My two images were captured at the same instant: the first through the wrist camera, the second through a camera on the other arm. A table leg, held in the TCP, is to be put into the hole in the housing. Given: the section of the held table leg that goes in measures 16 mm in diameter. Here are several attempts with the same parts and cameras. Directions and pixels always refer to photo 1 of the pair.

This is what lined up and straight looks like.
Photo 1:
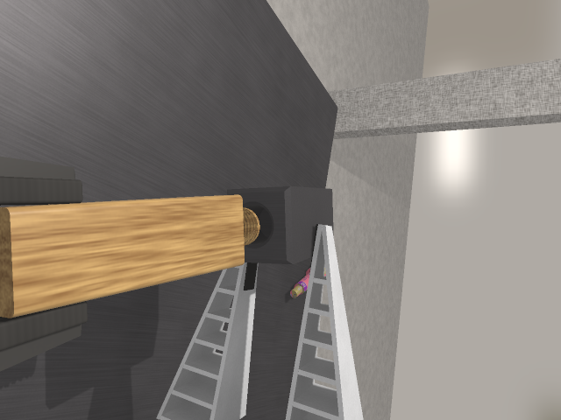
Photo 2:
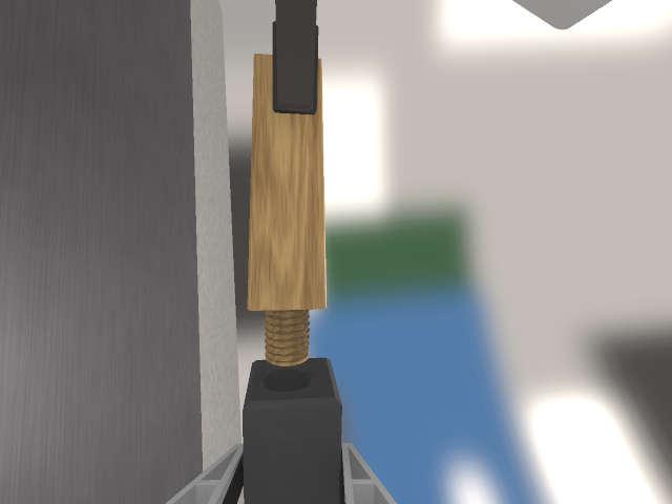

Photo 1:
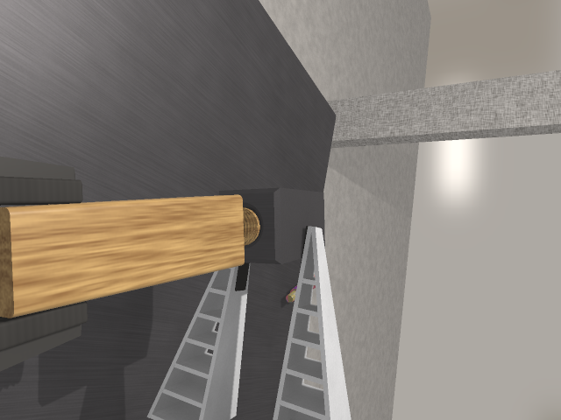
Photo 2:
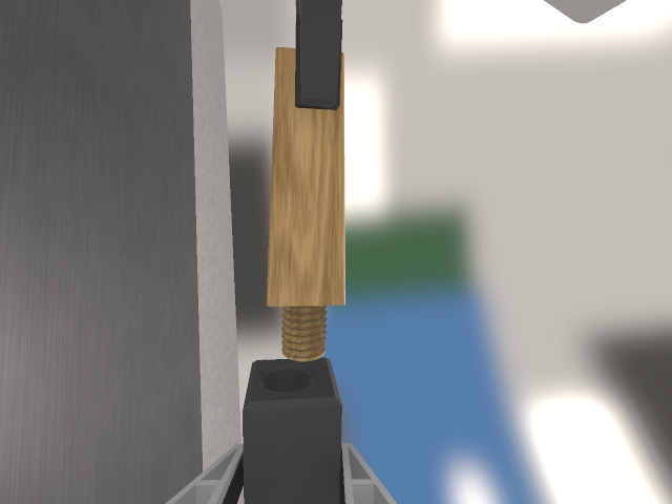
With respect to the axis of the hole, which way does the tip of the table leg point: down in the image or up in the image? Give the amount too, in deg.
up, 1°
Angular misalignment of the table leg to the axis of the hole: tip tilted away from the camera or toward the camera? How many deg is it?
0°
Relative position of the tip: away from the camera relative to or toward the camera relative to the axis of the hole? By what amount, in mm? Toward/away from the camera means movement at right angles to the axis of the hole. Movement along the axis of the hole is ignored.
toward, 6 mm
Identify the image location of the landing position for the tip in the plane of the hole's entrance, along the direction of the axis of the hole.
(254, 225)

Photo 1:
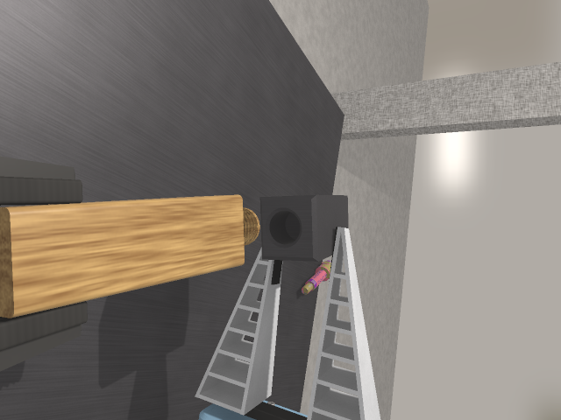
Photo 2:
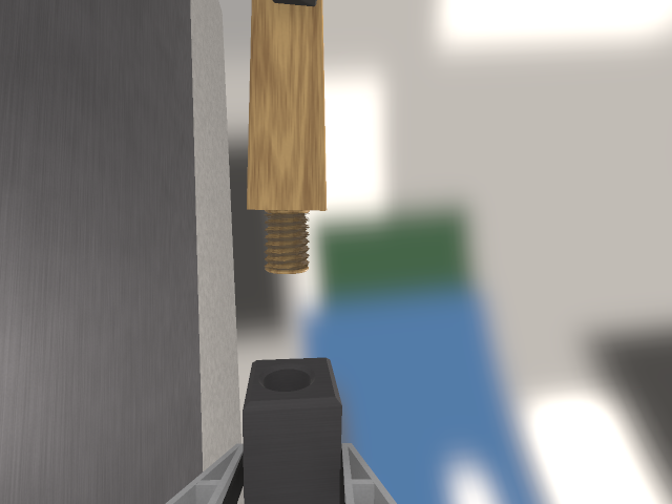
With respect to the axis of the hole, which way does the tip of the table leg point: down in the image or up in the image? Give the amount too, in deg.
0°
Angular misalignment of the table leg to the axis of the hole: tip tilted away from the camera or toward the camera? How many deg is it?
0°
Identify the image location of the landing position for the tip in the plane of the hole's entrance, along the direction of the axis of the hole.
(282, 221)

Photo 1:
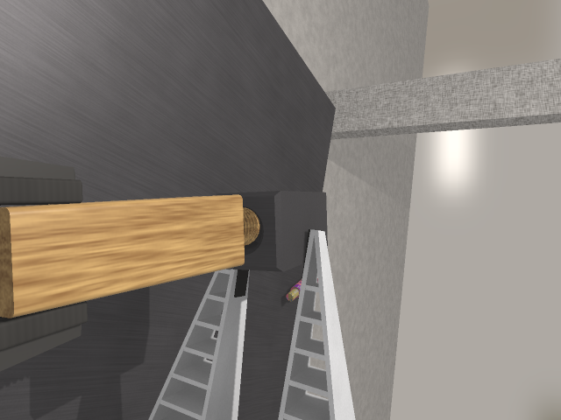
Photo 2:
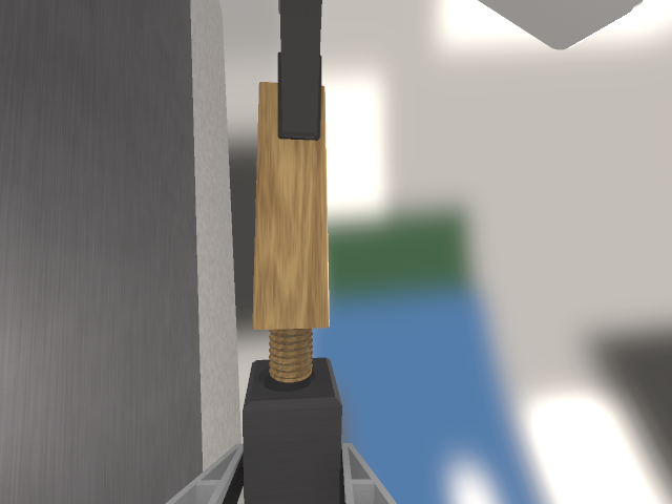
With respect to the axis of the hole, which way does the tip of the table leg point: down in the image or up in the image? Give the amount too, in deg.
0°
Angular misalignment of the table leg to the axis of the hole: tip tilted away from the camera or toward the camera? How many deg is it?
0°
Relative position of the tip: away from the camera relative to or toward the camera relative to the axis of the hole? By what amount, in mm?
toward, 2 mm
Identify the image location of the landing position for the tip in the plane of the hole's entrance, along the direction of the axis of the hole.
(244, 226)
